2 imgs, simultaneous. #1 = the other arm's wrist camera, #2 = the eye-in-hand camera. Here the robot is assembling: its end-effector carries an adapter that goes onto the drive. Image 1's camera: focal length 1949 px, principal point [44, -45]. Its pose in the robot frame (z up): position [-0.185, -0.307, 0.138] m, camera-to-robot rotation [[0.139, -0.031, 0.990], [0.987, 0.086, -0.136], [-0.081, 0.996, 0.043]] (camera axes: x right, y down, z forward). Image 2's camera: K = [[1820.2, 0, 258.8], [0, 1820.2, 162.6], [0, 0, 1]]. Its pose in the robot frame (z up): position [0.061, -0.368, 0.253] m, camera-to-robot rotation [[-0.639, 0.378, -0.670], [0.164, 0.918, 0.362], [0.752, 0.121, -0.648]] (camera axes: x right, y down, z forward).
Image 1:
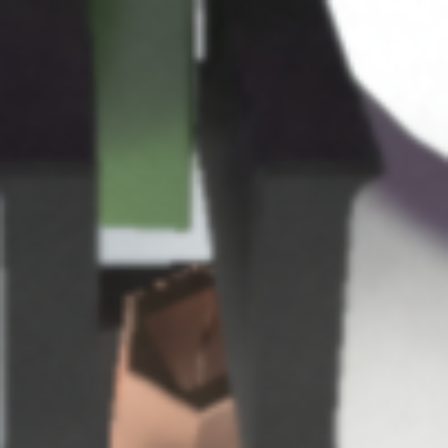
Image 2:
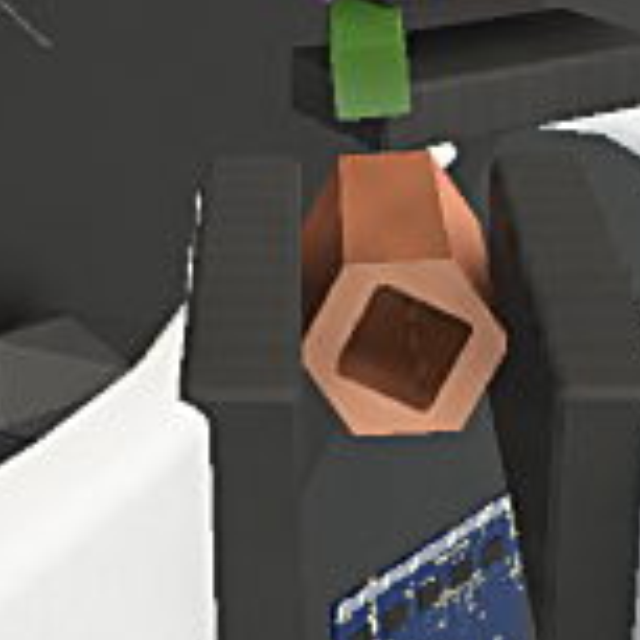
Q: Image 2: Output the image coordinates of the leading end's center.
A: [388, 226]

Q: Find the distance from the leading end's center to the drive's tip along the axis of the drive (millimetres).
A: 22.0 mm

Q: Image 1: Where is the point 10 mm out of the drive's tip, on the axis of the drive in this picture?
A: [150, 259]

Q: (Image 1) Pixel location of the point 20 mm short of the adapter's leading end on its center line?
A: [180, 441]

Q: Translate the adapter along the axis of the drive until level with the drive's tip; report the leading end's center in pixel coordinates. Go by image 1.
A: [203, 194]

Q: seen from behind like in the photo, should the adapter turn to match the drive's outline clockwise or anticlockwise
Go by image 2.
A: anticlockwise

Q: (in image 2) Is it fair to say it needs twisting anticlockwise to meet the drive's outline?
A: Yes

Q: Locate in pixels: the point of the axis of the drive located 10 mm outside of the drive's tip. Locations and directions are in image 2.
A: [375, 122]

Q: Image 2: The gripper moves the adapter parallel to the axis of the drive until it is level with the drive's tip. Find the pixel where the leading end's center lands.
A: [376, 122]

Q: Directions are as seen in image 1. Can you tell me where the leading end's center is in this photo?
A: [200, 338]

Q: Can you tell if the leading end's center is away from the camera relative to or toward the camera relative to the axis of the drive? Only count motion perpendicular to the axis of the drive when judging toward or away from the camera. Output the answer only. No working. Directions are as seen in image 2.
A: away

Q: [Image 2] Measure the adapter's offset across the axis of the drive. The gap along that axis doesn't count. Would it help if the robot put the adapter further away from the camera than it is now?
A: No

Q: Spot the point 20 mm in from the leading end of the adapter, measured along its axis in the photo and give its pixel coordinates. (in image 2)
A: [400, 328]

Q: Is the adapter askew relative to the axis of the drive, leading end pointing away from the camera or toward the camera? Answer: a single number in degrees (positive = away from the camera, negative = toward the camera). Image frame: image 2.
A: 5

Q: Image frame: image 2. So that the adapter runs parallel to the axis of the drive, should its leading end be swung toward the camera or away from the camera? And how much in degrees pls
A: toward, 5 deg

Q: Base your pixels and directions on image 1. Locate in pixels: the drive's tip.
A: [148, 189]

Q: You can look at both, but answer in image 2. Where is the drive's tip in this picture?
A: [371, 81]

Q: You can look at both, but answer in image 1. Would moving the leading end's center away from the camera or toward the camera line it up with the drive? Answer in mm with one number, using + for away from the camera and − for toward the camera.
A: 0.4
